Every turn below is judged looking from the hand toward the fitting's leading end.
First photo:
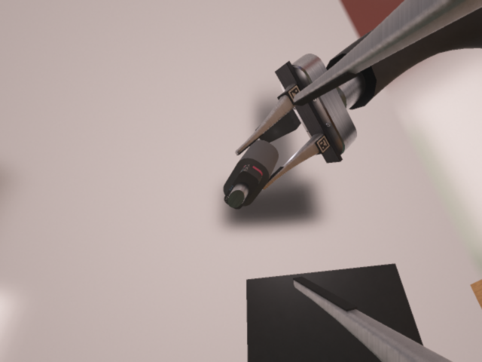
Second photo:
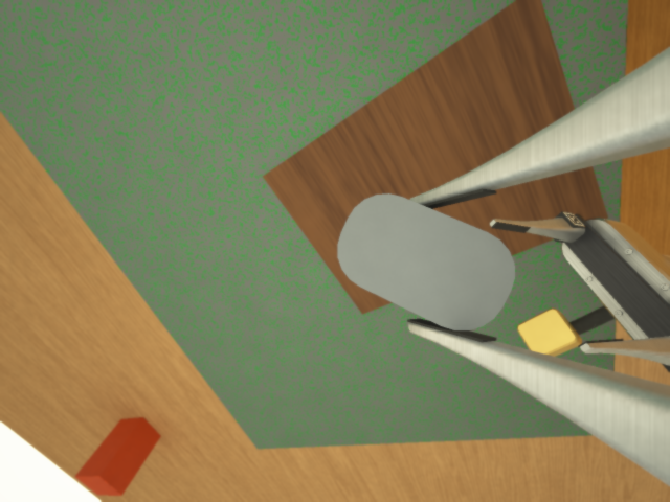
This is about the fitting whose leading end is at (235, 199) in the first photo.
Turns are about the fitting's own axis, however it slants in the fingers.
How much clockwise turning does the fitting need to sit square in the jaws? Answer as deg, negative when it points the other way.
-25.1
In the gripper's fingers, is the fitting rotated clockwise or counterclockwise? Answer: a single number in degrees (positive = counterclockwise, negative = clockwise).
-25.1
